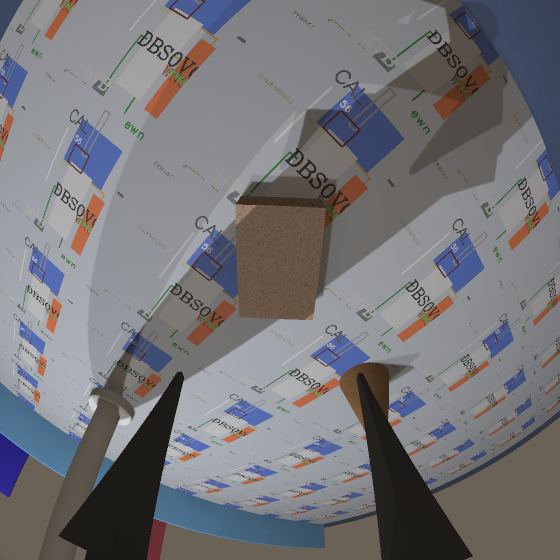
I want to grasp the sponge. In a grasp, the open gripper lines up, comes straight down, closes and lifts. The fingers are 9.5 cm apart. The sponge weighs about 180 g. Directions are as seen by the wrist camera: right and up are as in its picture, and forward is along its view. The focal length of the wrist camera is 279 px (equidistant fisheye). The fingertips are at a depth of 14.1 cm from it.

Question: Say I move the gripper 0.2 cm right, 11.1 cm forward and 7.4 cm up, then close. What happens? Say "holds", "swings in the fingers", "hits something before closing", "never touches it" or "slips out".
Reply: holds

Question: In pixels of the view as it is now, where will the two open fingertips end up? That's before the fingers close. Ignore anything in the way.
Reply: (224, 256) and (327, 254)

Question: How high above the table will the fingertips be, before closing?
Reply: 0.9 cm
